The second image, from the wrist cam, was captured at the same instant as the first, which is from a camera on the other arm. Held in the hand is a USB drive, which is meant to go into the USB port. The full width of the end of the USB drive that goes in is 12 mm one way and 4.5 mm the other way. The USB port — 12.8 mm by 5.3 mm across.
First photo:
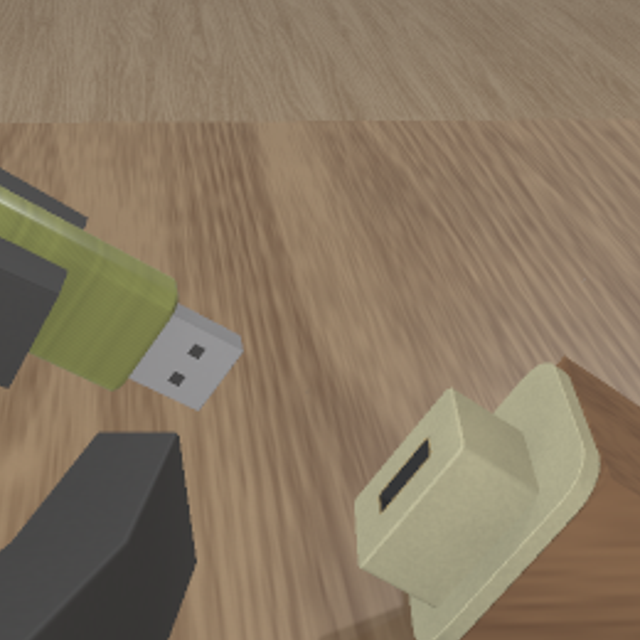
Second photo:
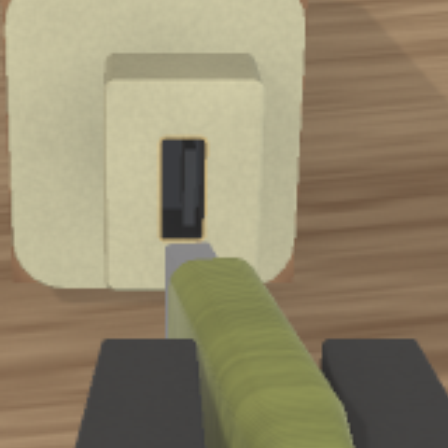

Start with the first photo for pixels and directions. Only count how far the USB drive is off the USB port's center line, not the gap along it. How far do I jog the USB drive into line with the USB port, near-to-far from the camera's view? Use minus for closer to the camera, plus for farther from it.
-1.0 mm

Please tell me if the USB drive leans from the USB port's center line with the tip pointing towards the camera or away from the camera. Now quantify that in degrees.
8° away

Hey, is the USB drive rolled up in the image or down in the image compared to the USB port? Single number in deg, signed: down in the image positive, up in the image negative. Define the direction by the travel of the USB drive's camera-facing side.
0

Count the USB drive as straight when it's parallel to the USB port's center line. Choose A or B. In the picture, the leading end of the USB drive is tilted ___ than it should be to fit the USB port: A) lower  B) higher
B

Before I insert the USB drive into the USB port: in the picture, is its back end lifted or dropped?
Dropped
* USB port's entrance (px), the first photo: (404, 475)
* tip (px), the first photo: (220, 374)
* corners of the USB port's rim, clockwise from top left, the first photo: (427, 437), (430, 455), (381, 513), (379, 495)
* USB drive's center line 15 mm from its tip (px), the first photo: (126, 327)
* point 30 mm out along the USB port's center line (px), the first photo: (237, 378)
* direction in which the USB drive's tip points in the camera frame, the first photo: [0.75, 0.39, 0.54]
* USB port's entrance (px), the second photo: (182, 189)
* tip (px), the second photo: (186, 298)
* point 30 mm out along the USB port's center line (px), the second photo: (192, 280)
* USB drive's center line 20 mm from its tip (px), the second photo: (228, 381)
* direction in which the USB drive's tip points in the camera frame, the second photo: [-0.15, -0.42, 0.90]
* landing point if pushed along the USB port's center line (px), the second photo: (177, 198)
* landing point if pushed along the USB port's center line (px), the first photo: (400, 478)
